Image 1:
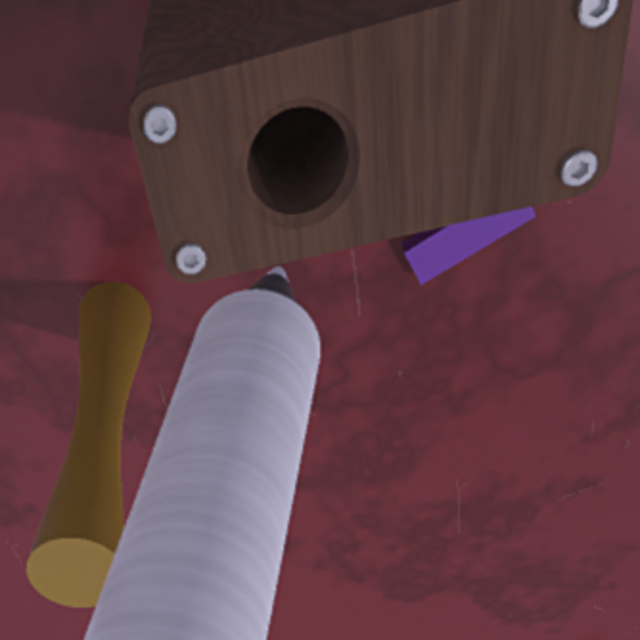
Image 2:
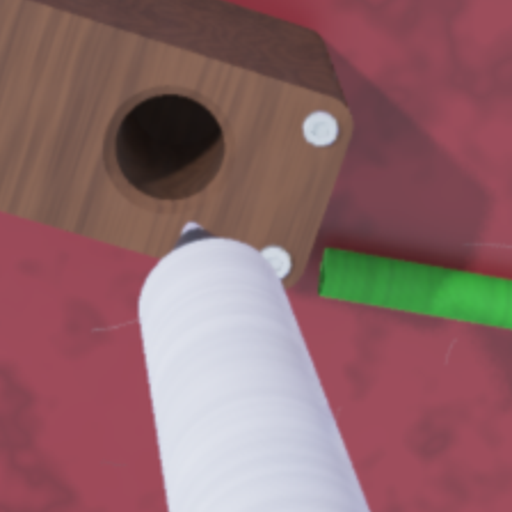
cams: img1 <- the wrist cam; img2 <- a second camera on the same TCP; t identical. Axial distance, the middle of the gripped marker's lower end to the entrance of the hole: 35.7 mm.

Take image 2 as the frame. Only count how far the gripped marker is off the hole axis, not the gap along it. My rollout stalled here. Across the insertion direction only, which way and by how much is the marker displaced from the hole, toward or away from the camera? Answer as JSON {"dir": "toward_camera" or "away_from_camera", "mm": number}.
{"dir": "away_from_camera", "mm": 0.7}
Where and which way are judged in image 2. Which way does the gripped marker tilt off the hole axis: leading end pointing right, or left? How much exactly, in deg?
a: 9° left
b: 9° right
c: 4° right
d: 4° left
a
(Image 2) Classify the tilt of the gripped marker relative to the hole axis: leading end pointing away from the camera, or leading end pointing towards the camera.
Towards
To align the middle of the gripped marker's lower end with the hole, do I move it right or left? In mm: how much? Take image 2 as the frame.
Left, 5.0 mm
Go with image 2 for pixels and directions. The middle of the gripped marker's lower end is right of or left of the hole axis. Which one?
Right
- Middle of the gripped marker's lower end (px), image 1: (278, 272)
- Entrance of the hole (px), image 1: (297, 167)
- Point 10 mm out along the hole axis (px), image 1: (301, 191)
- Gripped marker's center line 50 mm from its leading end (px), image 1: (223, 469)
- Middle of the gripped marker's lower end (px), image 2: (191, 228)
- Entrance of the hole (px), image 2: (169, 150)
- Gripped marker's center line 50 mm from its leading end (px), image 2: (244, 427)
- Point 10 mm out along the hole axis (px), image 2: (166, 167)
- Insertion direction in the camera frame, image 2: [-0.06, -0.20, 0.98]
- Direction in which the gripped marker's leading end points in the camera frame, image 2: [-0.20, -0.30, 0.93]
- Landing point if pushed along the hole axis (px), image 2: (198, 158)
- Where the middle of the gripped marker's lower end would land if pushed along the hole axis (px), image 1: (270, 175)
